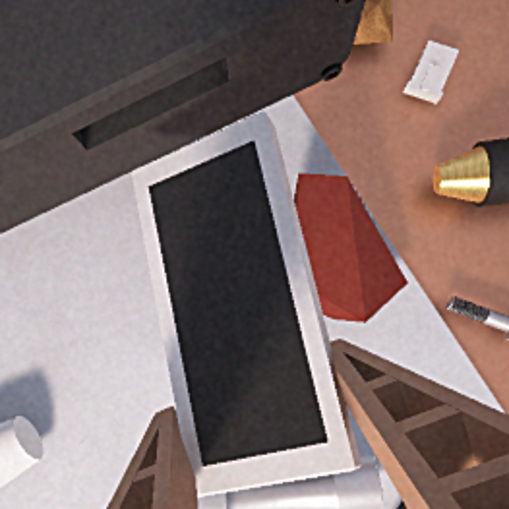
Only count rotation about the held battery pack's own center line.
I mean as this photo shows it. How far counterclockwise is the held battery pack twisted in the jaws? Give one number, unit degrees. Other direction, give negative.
14

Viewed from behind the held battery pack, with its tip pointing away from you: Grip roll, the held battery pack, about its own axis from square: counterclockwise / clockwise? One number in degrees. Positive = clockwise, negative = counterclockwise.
-14

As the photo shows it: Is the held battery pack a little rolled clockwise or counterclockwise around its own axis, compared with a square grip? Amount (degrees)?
Counterclockwise, 14°
